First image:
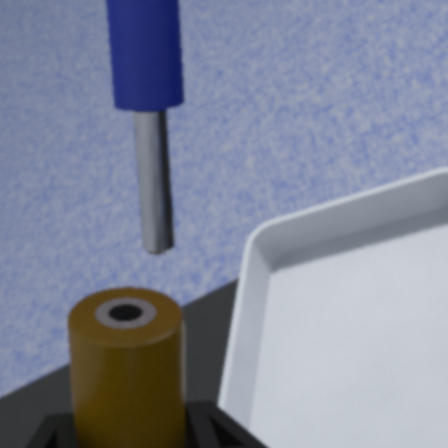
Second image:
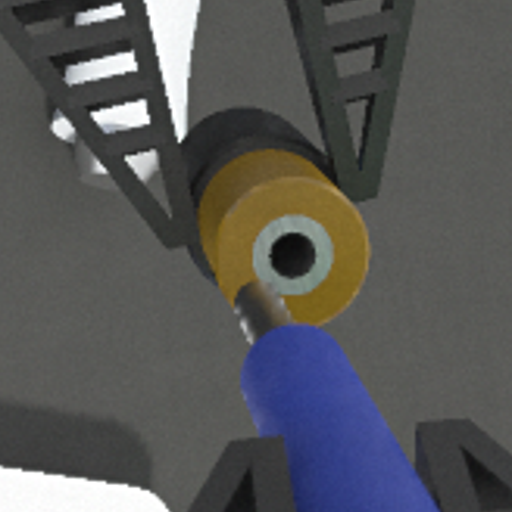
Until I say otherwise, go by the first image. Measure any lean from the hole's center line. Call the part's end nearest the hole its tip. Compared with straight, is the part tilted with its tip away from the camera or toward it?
It's tilted with its tip toward the camera.
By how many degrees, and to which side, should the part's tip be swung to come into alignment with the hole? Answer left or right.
2 degrees, left
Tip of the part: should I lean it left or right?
Left.
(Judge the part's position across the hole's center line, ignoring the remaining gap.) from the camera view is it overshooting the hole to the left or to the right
to the right
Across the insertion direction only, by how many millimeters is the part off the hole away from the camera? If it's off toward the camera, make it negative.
+2 mm
